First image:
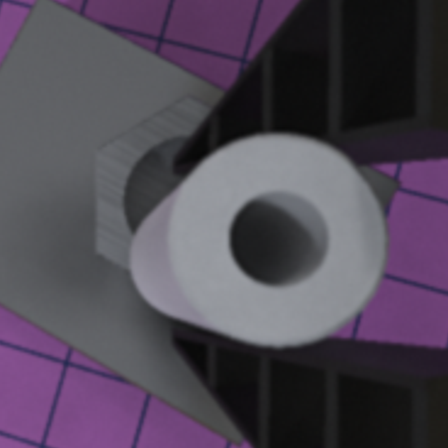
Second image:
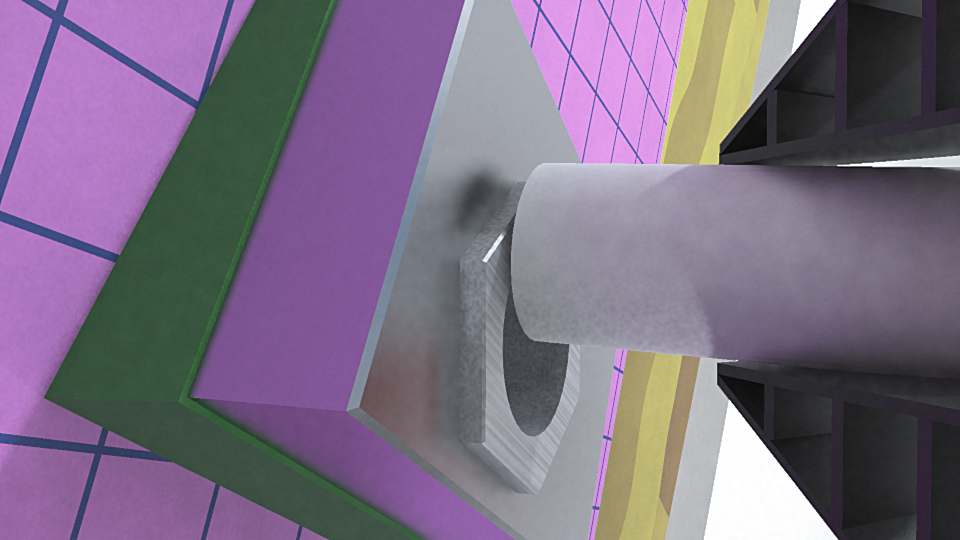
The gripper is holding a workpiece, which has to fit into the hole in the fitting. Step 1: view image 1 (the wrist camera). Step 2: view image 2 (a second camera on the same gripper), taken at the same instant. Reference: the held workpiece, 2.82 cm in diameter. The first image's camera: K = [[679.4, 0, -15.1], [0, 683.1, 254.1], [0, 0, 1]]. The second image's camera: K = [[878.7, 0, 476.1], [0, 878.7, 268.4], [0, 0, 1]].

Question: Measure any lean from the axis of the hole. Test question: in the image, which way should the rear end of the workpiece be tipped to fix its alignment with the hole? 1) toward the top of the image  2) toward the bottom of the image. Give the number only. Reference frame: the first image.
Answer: 2
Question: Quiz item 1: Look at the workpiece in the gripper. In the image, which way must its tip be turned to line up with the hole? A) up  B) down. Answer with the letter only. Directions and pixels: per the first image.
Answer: A
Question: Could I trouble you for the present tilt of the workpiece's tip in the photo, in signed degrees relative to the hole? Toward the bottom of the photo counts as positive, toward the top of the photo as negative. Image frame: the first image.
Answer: +3°
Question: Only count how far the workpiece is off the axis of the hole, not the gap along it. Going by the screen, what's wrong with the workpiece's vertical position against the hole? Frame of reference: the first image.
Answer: It's low
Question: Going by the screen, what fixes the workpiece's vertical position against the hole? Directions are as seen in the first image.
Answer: Bring it higher
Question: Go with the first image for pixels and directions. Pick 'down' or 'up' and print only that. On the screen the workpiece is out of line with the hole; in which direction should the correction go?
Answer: up
